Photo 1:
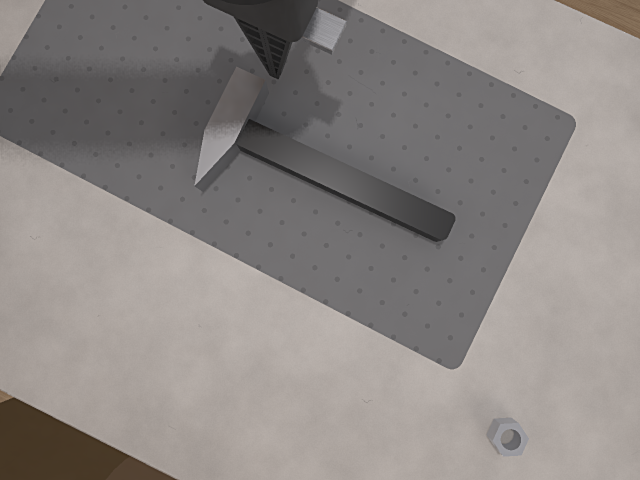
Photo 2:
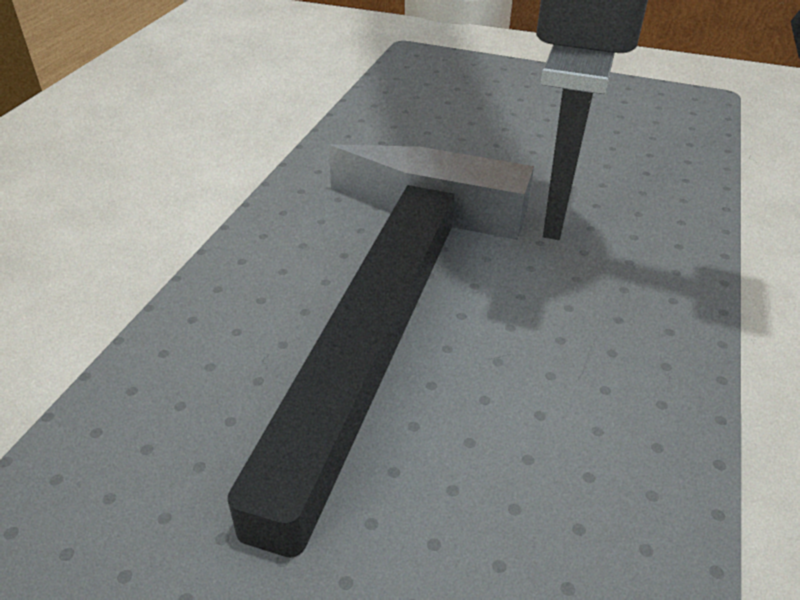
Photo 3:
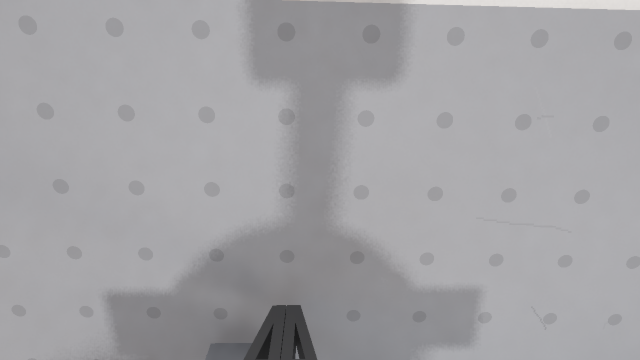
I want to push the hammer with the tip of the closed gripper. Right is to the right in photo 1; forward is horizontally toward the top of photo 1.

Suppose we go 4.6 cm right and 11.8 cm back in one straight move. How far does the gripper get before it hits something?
About 6.7 cm
